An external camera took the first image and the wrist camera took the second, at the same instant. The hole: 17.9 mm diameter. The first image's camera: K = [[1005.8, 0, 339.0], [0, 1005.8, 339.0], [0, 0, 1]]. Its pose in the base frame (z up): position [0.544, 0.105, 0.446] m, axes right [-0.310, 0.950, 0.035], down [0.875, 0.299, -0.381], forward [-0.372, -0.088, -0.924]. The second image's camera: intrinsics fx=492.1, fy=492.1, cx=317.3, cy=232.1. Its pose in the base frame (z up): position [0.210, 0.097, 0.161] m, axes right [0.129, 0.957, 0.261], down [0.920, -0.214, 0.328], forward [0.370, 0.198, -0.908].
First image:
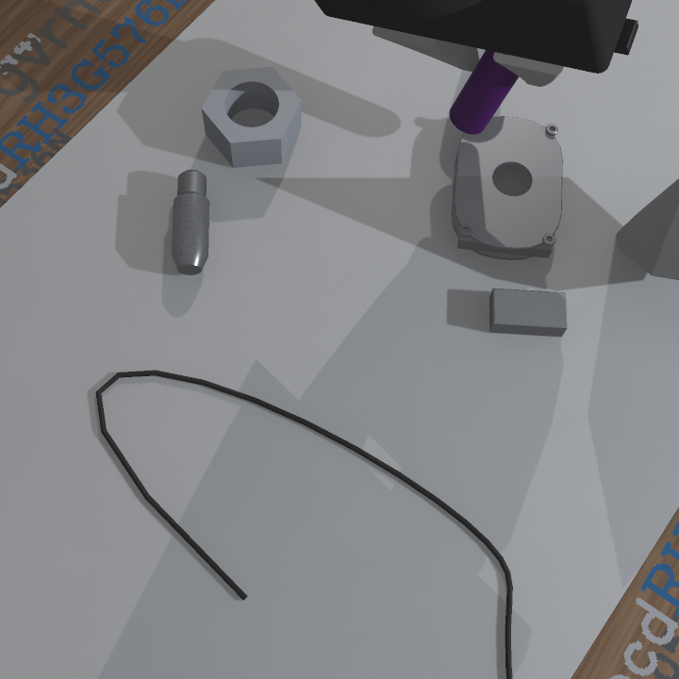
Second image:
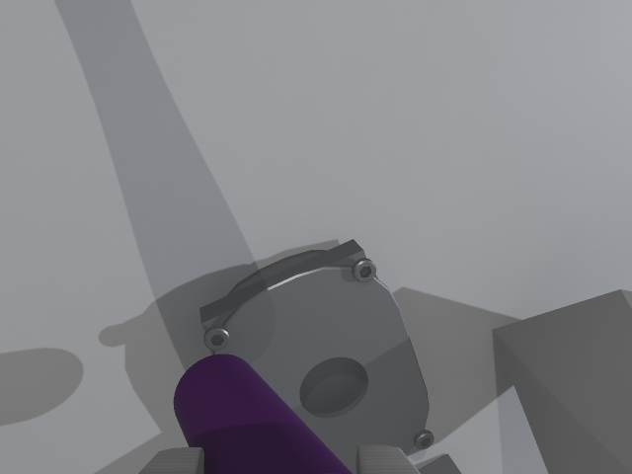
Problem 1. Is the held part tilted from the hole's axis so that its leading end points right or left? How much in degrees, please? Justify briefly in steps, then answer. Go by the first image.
Leading end at (467, 118)
30 mm back along its center line: (497, 72)
If it were straight, that would be at (478, 76)
The difference has a component of 16.1 px right
At about 2.41 px/mm, that's 16.1 / 2.41 = 6.7 mm
Its rear end leans asin(6.7 / 30) = 13° that way, so its leading end points left
So: 13° left
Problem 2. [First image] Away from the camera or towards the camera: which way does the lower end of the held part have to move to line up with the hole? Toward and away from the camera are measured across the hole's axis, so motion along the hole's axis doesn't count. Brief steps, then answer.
The first image: leading end at (467, 118), hole at (512, 178)
The second image: leading end at (217, 395), hole at (334, 388)
Let g be the gap along the axis, d the offset away from the first image's camera, and s the offset to the right in the first image
s ≈ -26.8 mm
In the first image it looks 18.4 mm out along the axis: 0.55 g + 0.83 d + 0.04 s = 18.4
In the second image it looks -9.2 mm out along the axis: 0.65 g - 0.74 d + 0.18 s = -9.2
Solving: g = 11.4 mm, d = 15.9 mm
So: towards
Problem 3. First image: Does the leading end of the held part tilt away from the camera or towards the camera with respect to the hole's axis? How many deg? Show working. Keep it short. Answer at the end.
If it were straight, the held part would be seen about 36° from end-on
It's seen about 48° from end-on
Its rear end leans 48 - 36 = 12° away from the camera, so its leading end points towards the camera
So: 12° towards
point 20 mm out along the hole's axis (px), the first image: (521, 154)
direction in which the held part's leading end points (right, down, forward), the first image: [-0.30, 0.47, 0.83]
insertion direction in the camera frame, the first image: [-0.03, 0.38, 0.92]
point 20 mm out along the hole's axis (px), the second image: (362, 446)
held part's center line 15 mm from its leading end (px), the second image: (238, 428)
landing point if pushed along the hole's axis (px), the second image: (213, 364)
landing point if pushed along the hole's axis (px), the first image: (463, 133)
